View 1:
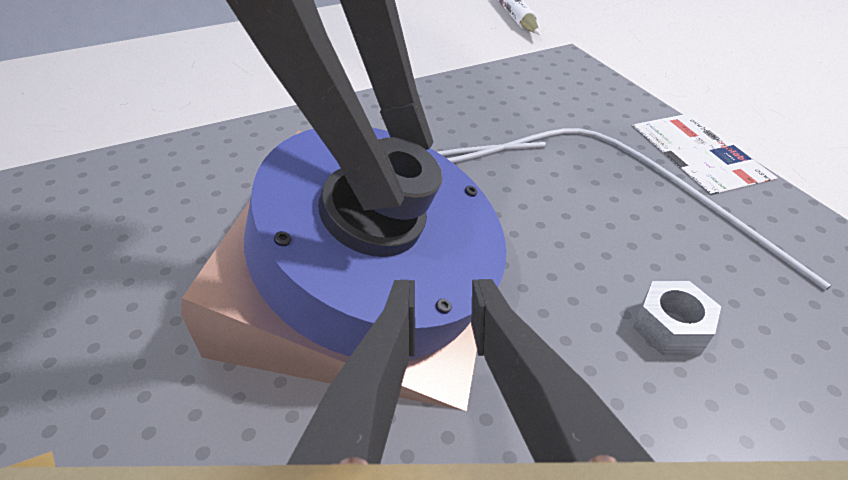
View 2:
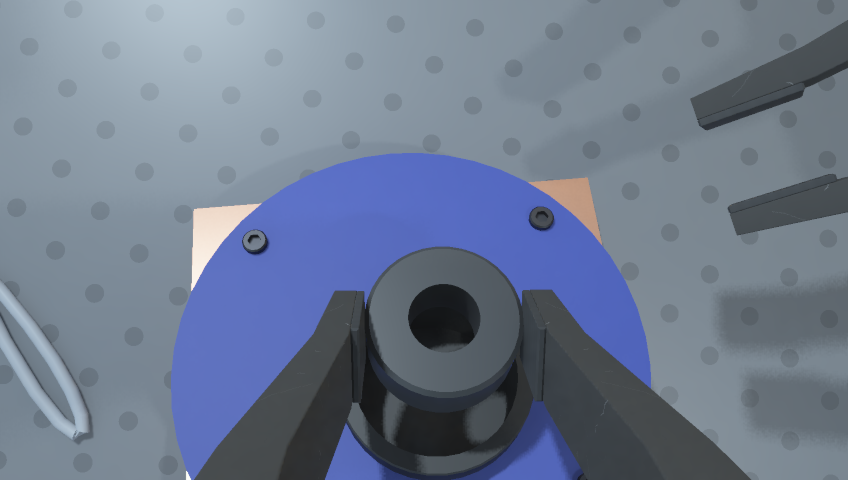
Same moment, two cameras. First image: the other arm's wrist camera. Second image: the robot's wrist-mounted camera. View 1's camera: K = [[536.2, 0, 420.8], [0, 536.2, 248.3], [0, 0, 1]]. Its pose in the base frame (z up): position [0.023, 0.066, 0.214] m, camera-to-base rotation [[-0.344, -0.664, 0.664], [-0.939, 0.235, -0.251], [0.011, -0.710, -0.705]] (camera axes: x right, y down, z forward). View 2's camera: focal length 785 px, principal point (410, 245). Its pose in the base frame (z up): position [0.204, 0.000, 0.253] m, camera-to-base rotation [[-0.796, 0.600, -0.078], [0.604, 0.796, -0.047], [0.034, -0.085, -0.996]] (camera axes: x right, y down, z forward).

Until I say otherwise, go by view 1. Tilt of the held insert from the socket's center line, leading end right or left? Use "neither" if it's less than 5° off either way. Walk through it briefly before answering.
Leading end at (393, 188)
10 mm back along its center line: (400, 172)
If it were straight, that would be at (401, 172)
The difference has a component of 0.2 px left
At about 2.41 px/mm, that's 0.2 / 2.41 = 0.1 mm
Its rear end leans asin(0.1 / 10) = 1° that way, so its leading end points right
Answer: neither
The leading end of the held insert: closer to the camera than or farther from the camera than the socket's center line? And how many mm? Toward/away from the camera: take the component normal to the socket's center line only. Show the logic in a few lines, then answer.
View 1: leading end at (393, 188), socket at (376, 202)
View 2: leading end at (441, 338), socket at (435, 372)
Let g be the gap along the axis, d the offset away from view 1's camera, and s the offset to the right in view 1
s ≈ 4.5 mm
In view 1 it looks 8.3 mm out along the axis: 0.73 g + 0.68 d - 0.01 s = 8.3
In view 2 it looks 0.4 mm across the axis (right is positive): -0.98 d - 0.2 s = 0.4
Solving: g = 12.7 mm, d = -1.3 mm
Answer: 1.3 mm closer
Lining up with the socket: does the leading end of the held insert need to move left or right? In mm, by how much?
4.5 mm left
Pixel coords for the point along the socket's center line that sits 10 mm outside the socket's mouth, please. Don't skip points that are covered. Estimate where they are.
(382, 186)
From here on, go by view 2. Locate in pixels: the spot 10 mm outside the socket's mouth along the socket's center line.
(436, 360)
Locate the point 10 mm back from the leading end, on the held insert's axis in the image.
(443, 324)
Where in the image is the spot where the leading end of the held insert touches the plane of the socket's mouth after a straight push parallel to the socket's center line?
(439, 354)
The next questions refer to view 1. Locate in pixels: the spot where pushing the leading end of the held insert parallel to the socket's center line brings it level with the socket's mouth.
(384, 208)
